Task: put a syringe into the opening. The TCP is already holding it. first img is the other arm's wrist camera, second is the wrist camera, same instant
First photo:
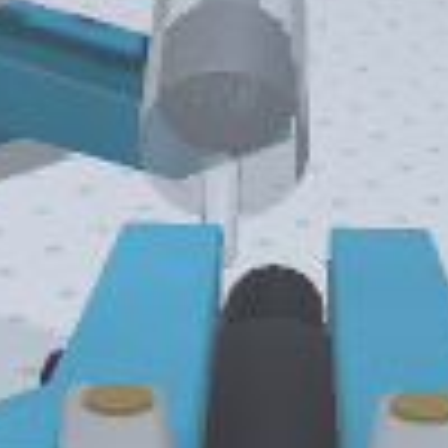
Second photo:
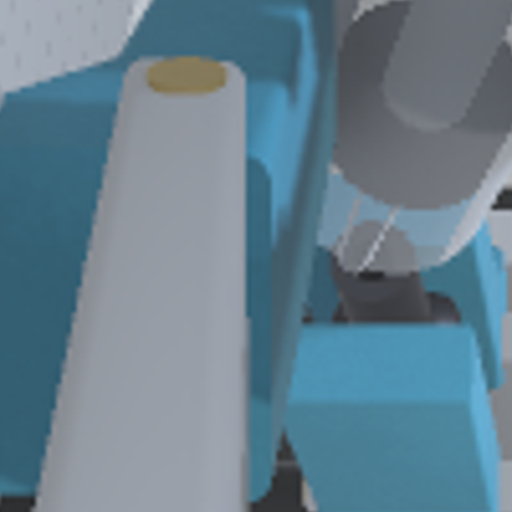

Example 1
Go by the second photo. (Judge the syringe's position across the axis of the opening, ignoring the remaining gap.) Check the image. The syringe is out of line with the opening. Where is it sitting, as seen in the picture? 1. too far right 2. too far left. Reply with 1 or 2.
2

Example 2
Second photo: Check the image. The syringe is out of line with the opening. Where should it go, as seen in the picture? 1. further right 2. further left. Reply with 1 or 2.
1

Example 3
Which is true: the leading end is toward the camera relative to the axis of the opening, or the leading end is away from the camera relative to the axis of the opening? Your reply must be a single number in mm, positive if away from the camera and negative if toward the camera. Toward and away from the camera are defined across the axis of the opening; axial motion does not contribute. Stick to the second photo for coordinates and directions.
-5.6

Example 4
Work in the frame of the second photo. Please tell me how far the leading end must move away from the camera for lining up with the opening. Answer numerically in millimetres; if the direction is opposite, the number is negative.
+5.6

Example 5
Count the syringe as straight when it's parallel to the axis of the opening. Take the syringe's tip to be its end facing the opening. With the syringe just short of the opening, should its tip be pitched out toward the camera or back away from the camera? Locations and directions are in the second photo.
Out toward the camera

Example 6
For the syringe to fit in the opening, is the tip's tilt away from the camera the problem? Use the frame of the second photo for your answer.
Yes
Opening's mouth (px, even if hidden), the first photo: (274, 312)
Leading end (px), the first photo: (218, 257)
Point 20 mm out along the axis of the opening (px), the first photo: (275, 248)
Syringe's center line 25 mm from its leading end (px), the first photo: (224, 134)
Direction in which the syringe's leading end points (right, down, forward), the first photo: [-0.01, 0.60, -0.80]
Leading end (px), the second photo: (353, 256)
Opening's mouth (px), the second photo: (372, 260)
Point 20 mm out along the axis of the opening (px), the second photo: (349, 187)
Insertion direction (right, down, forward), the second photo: [0.08, 0.45, 0.89]
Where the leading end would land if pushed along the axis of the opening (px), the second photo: (371, 311)
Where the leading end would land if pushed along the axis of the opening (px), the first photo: (212, 308)

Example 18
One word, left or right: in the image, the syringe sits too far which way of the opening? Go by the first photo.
left
